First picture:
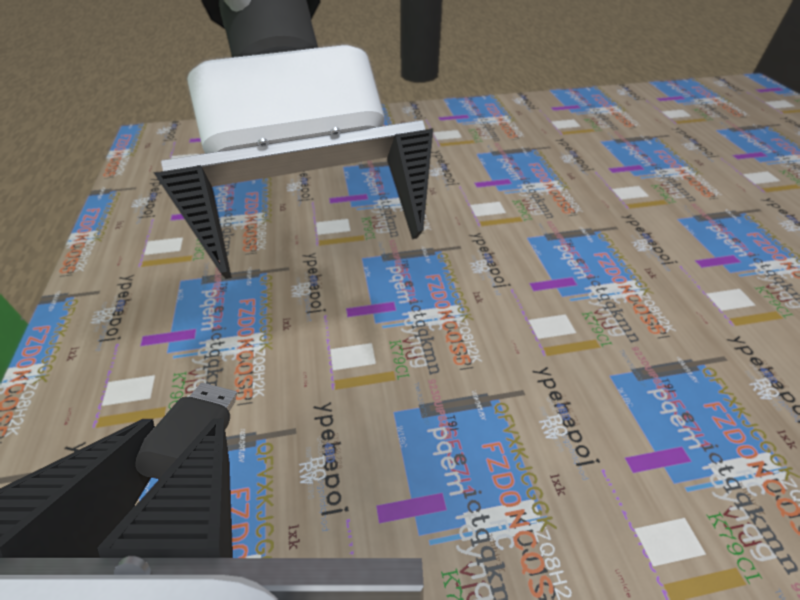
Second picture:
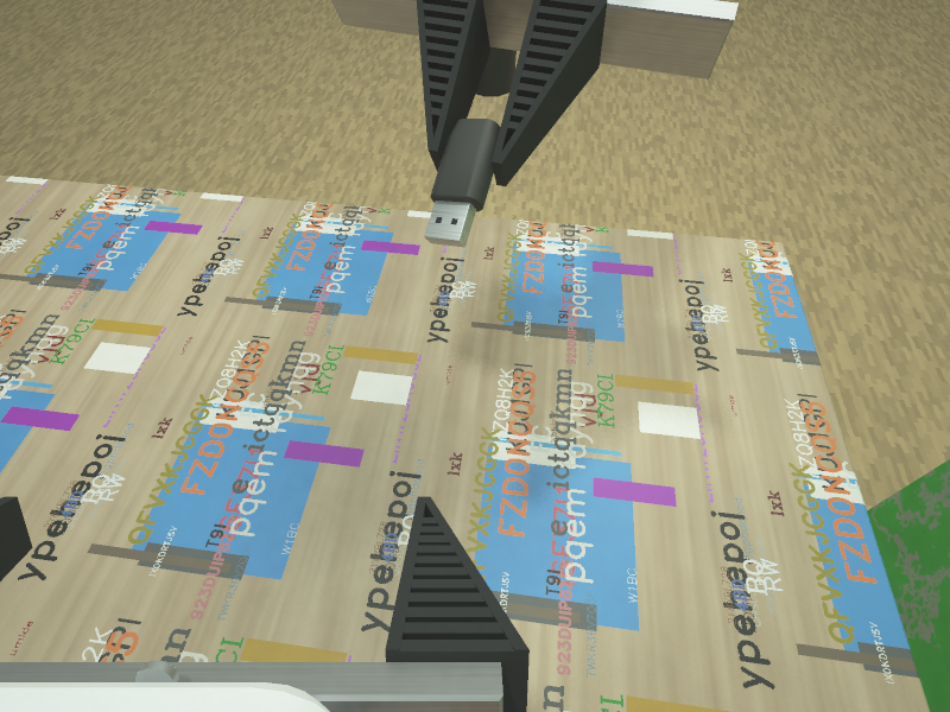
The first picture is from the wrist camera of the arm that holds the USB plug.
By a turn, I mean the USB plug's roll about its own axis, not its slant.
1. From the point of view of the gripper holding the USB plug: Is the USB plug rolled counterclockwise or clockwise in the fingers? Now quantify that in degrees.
clockwise, 17°
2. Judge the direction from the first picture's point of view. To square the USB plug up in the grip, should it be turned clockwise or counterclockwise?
counterclockwise
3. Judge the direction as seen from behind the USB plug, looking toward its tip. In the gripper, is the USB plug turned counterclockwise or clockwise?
clockwise
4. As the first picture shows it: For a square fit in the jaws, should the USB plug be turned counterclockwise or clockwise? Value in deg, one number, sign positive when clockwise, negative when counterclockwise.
-17
